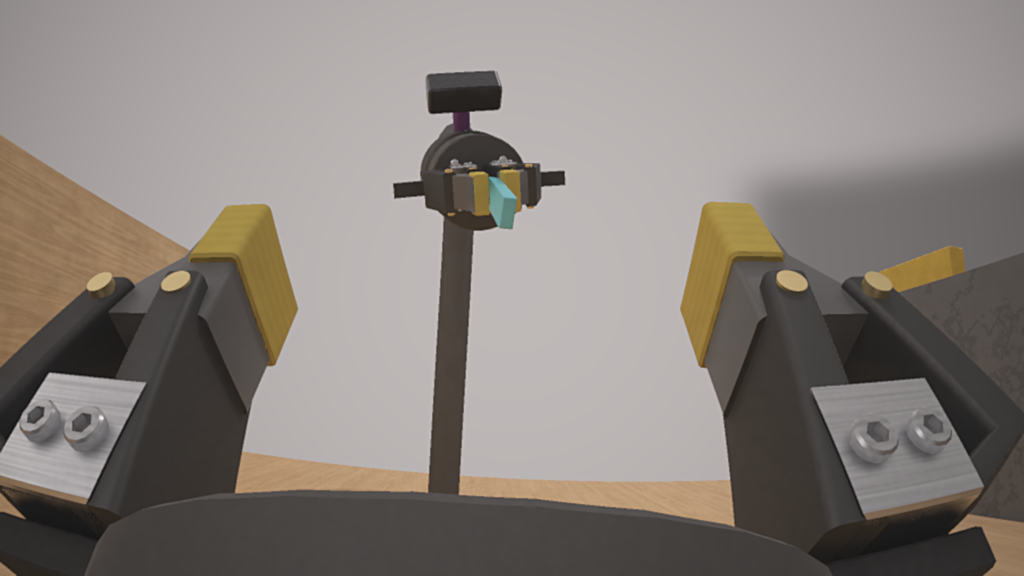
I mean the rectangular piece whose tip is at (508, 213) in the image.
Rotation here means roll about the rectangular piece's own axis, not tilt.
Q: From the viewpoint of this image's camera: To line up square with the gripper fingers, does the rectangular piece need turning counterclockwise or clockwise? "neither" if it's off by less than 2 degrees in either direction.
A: Counterclockwise
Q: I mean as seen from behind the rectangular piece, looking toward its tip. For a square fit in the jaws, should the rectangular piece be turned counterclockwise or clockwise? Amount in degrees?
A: Clockwise, 10 degrees
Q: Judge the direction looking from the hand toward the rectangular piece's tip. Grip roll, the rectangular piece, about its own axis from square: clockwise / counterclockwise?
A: Counterclockwise
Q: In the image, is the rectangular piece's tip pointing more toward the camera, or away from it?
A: Toward
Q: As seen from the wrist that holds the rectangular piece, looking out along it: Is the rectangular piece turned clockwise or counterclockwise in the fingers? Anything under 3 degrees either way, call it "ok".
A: Counterclockwise
